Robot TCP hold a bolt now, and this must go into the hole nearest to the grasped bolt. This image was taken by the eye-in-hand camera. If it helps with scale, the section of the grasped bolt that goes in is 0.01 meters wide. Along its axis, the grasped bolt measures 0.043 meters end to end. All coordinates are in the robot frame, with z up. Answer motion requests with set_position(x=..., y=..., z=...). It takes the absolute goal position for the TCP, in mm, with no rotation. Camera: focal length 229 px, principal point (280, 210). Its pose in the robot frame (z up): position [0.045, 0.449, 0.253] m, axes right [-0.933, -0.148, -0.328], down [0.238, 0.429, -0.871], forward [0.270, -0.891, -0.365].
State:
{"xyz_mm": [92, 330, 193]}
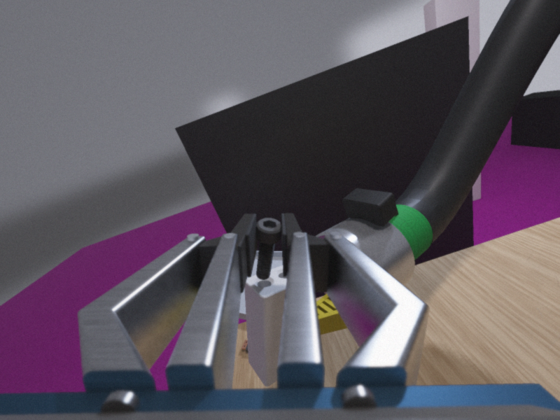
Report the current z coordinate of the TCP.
193
